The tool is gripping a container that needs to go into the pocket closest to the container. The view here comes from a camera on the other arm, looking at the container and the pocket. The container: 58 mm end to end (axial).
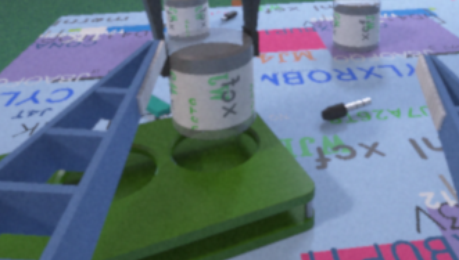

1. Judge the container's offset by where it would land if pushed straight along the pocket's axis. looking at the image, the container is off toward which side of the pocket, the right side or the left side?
the right side
